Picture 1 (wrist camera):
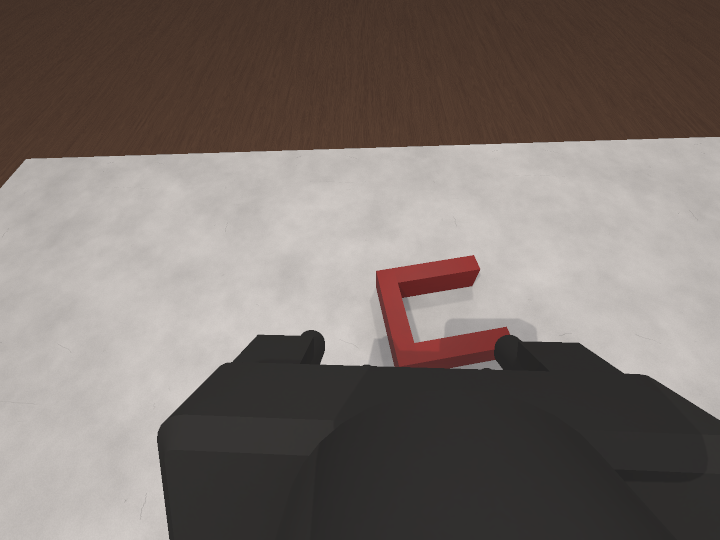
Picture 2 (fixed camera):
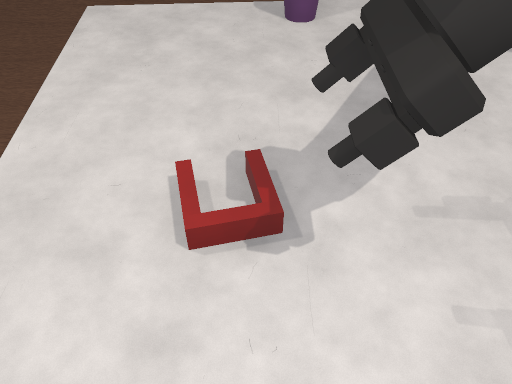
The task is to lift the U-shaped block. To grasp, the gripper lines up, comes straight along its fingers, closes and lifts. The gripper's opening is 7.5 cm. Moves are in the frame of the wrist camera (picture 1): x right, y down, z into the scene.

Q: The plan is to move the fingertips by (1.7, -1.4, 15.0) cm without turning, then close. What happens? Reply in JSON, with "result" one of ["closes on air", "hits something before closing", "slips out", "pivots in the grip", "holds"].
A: {"result": "holds"}

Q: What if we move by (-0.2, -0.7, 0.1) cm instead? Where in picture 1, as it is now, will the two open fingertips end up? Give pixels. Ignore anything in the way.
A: (321, 329) and (488, 333)

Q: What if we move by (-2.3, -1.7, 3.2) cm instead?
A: (289, 301) and (427, 304)

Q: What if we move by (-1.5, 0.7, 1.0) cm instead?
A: (295, 354) and (452, 359)

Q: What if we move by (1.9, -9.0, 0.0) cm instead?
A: (366, 145) and (535, 145)
